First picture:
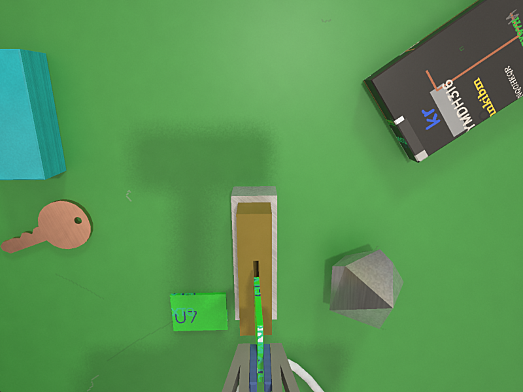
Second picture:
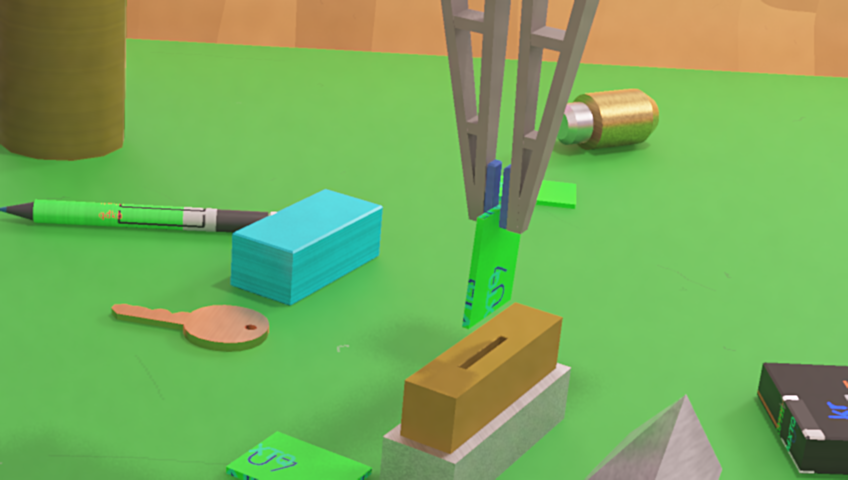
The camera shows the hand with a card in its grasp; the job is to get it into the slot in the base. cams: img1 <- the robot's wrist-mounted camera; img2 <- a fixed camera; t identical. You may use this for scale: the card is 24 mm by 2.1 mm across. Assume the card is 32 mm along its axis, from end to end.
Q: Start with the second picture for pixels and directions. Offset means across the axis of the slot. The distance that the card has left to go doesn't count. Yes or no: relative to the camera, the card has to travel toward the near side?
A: No

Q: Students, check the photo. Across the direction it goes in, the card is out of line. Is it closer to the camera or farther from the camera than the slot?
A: Closer

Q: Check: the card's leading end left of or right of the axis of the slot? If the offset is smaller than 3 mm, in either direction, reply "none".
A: none

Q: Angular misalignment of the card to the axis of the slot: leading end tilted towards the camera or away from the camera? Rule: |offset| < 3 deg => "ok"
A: ok

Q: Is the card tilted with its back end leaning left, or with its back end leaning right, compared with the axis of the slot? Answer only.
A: right
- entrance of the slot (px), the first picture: (256, 284)
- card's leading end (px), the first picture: (256, 301)
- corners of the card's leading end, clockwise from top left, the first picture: (253, 277), (258, 276), (259, 324), (254, 325)
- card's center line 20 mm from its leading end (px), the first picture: (258, 332)
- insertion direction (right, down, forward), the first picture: [-0.01, -0.29, 0.96]
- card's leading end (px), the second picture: (486, 313)
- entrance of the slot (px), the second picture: (483, 352)
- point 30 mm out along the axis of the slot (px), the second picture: (494, 251)
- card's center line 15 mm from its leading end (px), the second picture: (494, 263)
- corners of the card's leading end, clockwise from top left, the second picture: (461, 327), (504, 298), (510, 300), (468, 330)
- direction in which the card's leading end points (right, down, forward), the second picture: [-0.11, 0.91, 0.41]
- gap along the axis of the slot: 12.1 mm
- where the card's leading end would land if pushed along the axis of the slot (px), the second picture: (482, 353)
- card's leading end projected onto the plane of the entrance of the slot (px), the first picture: (256, 286)

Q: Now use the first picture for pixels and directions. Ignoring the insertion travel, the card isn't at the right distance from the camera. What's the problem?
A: It's too far from the camera.

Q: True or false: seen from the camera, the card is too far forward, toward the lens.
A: False
